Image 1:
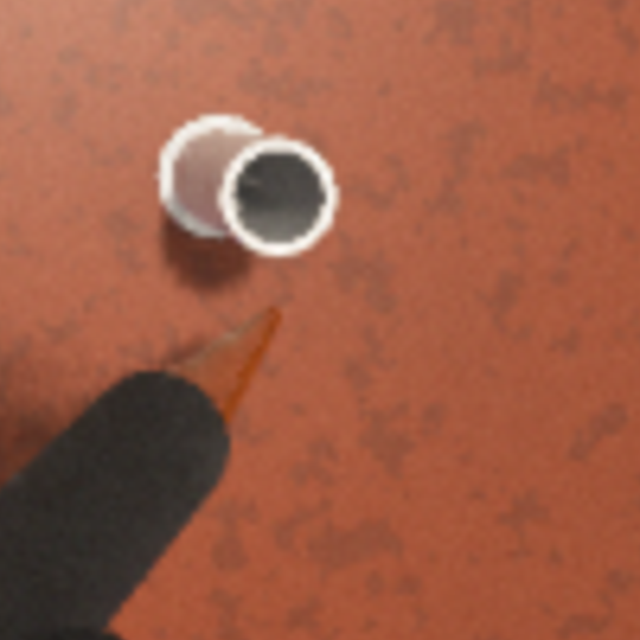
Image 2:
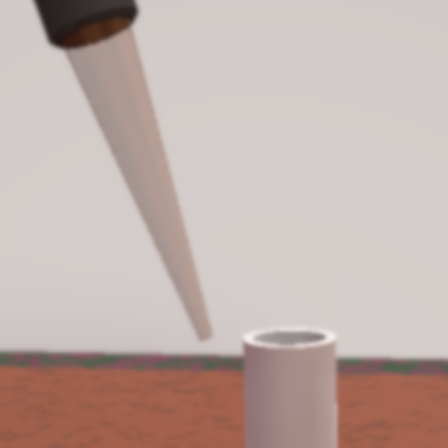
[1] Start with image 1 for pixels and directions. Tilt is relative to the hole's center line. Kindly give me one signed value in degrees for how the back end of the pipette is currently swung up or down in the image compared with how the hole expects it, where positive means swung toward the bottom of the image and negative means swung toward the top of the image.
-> +8.4°

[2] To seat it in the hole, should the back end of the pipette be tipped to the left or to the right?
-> right

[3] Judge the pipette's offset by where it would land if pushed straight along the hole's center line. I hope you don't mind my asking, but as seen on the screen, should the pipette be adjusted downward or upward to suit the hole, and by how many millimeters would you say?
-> Upward, 14 mm

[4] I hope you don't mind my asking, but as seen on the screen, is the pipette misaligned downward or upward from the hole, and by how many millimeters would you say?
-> Downward, 14 mm

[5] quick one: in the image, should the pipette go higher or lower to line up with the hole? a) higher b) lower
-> a
